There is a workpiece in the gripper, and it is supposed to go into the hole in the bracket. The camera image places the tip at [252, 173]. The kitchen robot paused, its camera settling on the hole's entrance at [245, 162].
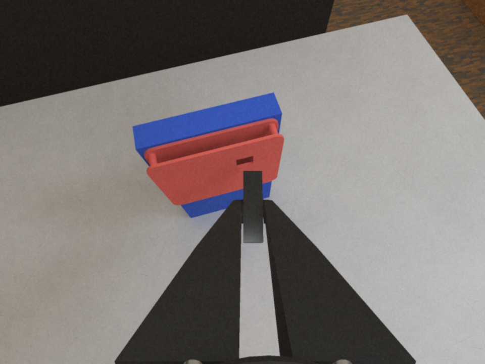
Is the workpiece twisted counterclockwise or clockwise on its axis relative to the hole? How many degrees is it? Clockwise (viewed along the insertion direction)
1° clockwise

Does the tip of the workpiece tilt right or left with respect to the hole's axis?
right

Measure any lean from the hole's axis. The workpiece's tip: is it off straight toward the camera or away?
Toward, by 5°.

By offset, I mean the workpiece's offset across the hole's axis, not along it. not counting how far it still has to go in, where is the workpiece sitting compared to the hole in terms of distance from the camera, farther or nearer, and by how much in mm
nearer, 15.0 mm

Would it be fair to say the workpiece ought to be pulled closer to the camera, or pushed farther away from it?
pushed

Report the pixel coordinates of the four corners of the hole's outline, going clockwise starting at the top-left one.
[236, 160], [253, 155], [253, 163], [237, 167]

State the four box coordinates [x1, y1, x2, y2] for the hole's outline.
[236, 155, 253, 167]

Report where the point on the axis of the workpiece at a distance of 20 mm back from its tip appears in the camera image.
[252, 203]

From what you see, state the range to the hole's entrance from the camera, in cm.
20.4 cm

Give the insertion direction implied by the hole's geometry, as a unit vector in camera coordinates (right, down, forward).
[-0.26, -0.89, 0.38]

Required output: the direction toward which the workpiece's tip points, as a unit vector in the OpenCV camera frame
[0.00, -0.96, 0.27]

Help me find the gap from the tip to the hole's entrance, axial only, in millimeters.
17.3

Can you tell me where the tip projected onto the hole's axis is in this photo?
[251, 182]

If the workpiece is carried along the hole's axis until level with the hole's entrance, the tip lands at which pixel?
[245, 151]

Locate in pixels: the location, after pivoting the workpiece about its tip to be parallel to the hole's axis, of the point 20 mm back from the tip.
[261, 201]
